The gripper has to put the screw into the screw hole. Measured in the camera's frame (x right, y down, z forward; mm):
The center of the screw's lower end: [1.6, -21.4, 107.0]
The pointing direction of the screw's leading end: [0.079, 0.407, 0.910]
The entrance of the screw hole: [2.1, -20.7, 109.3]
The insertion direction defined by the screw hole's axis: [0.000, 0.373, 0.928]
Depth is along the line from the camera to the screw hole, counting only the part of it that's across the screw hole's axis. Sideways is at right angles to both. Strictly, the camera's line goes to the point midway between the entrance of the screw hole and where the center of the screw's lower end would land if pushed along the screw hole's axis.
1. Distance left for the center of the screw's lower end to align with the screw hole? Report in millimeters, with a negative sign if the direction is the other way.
-0.5
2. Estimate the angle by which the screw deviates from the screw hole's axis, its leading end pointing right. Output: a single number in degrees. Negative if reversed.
5
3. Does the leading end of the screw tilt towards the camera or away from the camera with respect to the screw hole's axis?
Towards
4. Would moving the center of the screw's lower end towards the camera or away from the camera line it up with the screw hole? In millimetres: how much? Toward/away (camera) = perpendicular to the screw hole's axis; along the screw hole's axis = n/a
Away, 0.3 mm
